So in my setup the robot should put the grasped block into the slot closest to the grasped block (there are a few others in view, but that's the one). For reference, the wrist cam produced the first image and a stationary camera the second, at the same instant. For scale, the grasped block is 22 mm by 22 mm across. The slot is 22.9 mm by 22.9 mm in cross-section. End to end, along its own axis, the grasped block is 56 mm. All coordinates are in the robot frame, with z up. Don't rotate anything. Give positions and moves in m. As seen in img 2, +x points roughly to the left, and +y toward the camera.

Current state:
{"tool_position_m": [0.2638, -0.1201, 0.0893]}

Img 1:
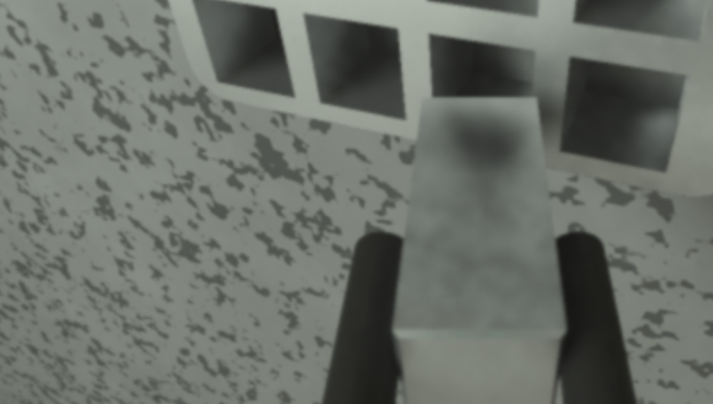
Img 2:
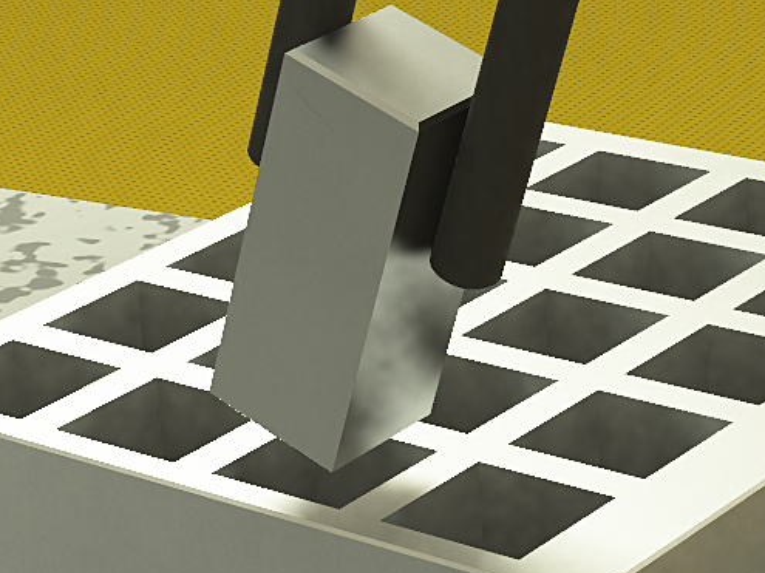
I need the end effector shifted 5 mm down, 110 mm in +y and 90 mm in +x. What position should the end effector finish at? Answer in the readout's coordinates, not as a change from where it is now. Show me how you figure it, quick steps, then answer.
Now at [0.2638, -0.1201, 0.0893]
Move by [0.0900, 0.1100, -0.0050]
x: 0.2638 + 0.0900 = 0.3538
y: -0.1201 + 0.1100 = -0.0101
z: 0.0893 - 0.0050 = 0.0843
Answer: [0.3538, -0.0101, 0.0843]
